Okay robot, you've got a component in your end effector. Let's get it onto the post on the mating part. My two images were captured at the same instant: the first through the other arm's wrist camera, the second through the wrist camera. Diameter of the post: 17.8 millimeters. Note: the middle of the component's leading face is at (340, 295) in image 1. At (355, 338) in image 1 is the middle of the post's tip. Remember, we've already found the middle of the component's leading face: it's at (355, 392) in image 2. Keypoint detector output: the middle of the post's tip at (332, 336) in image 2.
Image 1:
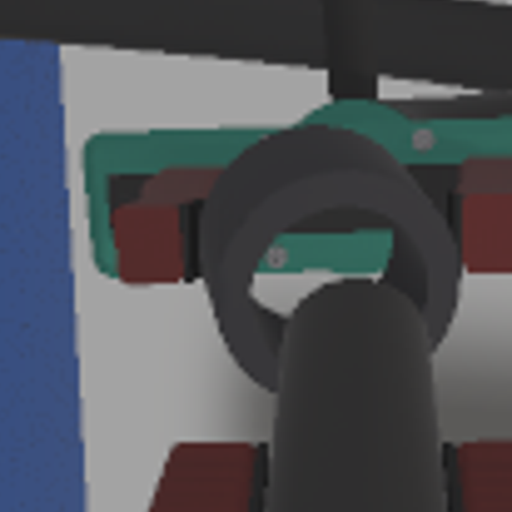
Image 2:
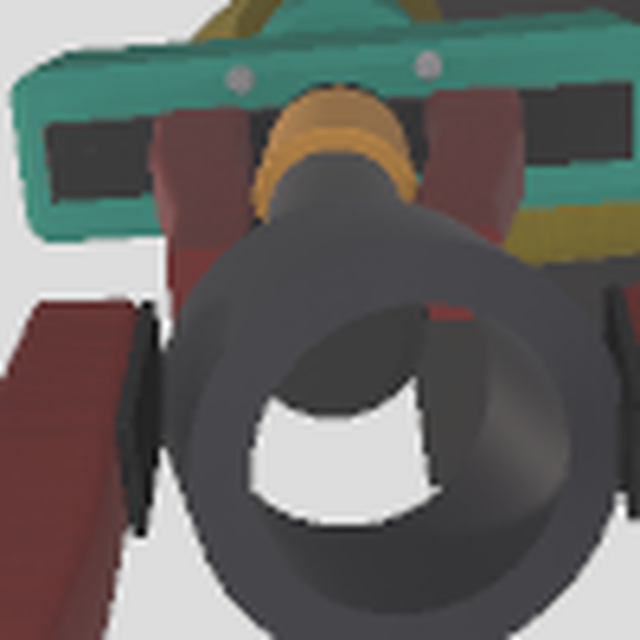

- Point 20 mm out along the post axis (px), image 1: (355, 273)
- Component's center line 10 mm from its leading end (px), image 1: (325, 266)
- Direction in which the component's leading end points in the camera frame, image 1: [0.24, 0.57, -0.79]
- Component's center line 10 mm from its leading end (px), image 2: (383, 426)
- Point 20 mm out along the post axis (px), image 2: (330, 401)
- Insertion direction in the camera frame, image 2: [-0.01, -0.30, 0.95]
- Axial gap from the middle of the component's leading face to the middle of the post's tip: 14.9 mm
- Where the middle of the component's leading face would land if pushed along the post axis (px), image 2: (354, 345)
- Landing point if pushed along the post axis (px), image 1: (339, 345)

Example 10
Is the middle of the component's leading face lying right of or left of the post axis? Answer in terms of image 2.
Right

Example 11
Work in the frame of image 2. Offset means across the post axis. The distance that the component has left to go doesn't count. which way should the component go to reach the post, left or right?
left

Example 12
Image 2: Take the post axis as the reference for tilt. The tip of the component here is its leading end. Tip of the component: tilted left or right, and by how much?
Left by 12.8°

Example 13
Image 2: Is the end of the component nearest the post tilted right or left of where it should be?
left

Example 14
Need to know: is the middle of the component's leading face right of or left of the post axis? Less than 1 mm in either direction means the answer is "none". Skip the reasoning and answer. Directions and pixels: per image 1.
Left

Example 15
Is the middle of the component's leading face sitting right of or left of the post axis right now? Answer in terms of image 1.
Left
